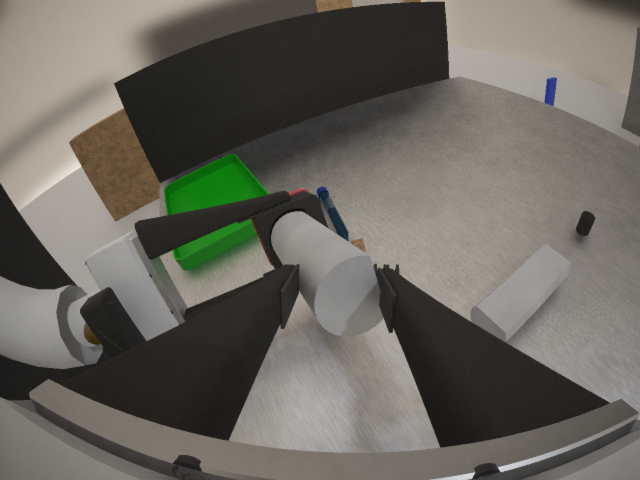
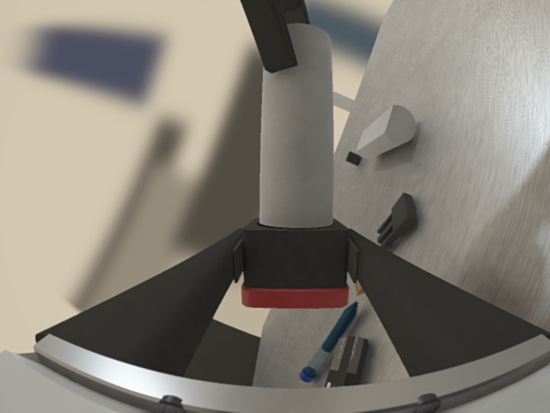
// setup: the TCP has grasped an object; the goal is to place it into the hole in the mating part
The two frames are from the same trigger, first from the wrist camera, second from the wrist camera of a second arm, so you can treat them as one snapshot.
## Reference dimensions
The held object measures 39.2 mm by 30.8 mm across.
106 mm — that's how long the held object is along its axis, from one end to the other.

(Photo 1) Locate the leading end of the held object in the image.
[296, 237]
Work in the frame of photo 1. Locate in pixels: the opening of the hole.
[297, 236]
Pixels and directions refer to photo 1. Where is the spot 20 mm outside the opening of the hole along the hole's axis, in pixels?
[304, 243]
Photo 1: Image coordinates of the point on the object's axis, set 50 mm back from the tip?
[317, 258]
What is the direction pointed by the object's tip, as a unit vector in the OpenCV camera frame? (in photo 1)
[-0.36, -0.24, 0.90]
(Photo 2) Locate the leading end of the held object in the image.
[296, 222]
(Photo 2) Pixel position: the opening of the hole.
[295, 223]
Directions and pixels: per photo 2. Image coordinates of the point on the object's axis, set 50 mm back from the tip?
[297, 129]
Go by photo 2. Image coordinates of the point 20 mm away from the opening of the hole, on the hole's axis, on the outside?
[295, 185]
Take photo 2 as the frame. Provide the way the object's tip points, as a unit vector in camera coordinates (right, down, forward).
[-0.01, 1.00, 0.05]
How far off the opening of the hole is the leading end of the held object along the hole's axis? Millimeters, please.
0.4 mm
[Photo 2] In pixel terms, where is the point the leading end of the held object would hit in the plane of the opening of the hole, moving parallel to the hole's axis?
[296, 223]
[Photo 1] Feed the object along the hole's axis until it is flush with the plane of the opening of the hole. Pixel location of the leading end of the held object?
[296, 237]
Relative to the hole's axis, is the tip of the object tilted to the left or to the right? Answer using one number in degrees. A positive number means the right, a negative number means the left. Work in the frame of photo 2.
-1
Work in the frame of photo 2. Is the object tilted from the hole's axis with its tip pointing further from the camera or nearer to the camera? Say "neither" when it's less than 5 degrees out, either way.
neither
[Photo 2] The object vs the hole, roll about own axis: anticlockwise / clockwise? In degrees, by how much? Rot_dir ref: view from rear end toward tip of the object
0 degrees
